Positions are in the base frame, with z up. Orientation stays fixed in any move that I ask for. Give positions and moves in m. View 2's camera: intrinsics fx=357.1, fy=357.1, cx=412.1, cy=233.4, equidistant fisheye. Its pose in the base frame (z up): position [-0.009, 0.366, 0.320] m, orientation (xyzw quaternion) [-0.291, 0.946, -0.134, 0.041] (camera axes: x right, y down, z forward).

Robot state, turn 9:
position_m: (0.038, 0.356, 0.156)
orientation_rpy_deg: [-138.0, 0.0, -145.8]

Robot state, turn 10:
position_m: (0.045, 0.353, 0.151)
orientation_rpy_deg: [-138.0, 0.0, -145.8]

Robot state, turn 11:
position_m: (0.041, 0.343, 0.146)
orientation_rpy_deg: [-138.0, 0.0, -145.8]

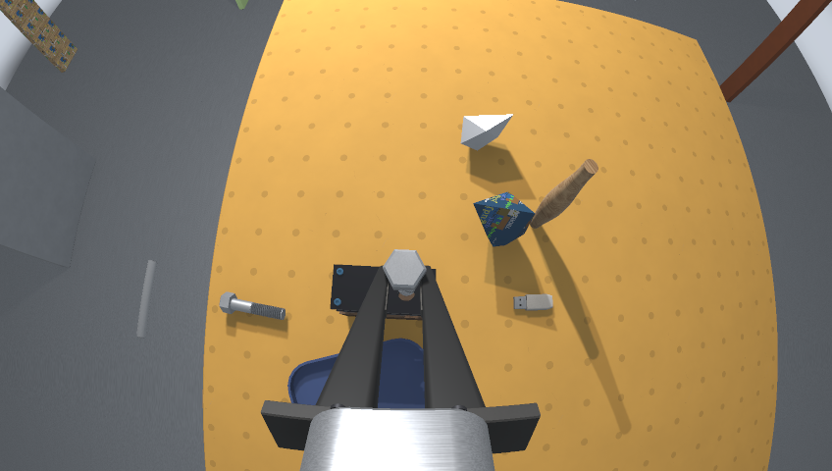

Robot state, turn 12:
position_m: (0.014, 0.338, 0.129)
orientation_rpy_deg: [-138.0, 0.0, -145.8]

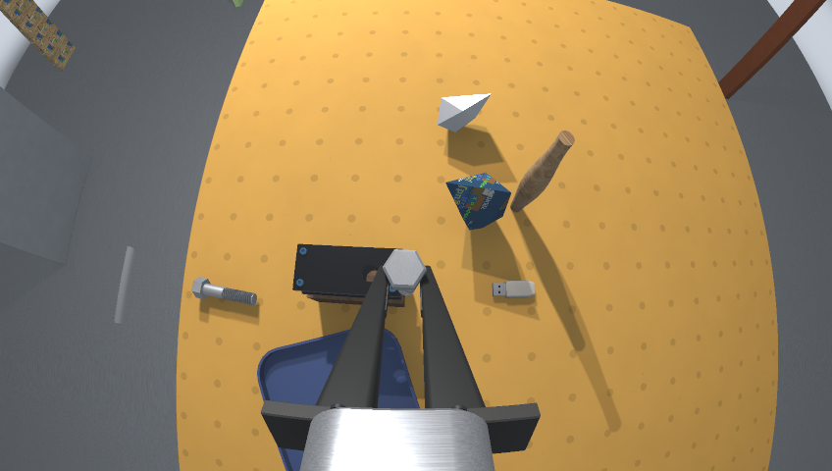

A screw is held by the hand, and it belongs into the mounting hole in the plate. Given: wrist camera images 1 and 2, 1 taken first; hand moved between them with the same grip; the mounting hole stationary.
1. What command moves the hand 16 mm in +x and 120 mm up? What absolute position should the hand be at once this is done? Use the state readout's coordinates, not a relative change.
(0.030, 0.338, 0.249)
